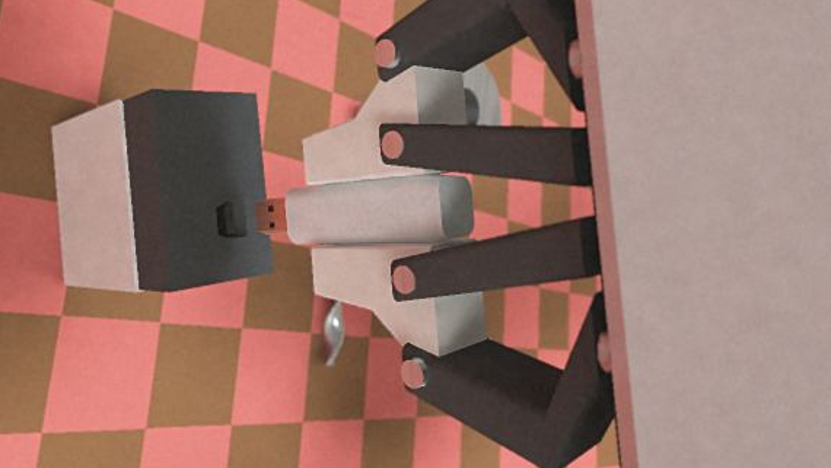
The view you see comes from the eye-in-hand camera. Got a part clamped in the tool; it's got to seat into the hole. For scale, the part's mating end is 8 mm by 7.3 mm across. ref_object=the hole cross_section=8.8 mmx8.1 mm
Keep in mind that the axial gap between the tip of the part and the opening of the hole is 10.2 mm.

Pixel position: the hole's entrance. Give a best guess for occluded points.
(231, 219)

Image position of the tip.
(267, 216)

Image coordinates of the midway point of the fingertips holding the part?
(333, 213)

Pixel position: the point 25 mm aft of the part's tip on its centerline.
(348, 212)

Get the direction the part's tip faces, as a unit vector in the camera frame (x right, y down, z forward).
[-0.67, 0.09, 0.74]

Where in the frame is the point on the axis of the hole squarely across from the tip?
(257, 218)

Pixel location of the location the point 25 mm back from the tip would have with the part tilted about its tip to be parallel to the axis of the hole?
(345, 211)

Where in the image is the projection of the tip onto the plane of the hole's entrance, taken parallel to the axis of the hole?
(241, 218)

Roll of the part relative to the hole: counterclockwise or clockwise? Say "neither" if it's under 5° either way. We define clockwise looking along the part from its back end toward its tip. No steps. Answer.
neither

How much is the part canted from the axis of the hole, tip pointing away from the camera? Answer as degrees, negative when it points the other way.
-2.2

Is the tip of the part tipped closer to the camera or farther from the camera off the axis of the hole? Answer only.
Closer

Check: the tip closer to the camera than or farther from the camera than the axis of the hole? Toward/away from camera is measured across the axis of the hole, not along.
Farther

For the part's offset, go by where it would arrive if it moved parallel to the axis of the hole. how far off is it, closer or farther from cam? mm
farther, 2.9 mm
